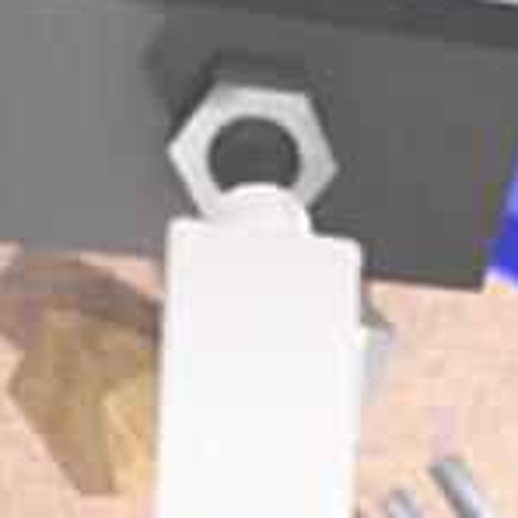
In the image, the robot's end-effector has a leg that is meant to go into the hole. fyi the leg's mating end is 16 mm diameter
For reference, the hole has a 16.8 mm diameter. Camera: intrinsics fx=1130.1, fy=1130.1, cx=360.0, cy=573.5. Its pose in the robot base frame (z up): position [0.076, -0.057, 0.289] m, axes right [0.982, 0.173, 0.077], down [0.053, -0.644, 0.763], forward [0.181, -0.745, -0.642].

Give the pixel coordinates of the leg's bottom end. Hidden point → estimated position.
(260, 225)
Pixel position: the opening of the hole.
(254, 160)
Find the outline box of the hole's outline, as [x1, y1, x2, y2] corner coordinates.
[205, 114, 302, 203]
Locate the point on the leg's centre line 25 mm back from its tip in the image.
(255, 328)
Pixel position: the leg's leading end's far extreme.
(261, 262)
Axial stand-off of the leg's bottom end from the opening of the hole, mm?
22 mm
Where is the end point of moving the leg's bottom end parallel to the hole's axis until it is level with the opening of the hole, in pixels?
(257, 152)
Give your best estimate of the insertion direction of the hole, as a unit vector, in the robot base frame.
[0.00, 0.00, -1.00]
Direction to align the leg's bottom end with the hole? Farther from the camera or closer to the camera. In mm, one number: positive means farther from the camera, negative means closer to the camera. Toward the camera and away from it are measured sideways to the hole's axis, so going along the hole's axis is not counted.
2
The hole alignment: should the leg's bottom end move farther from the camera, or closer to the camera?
Farther
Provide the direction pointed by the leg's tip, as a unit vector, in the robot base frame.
[0.04, 0.06, -1.00]
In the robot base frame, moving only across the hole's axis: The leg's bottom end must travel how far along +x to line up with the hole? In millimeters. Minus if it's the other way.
0
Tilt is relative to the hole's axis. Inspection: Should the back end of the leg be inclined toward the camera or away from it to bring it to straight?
The back end should be inclined 3° toward the camera.
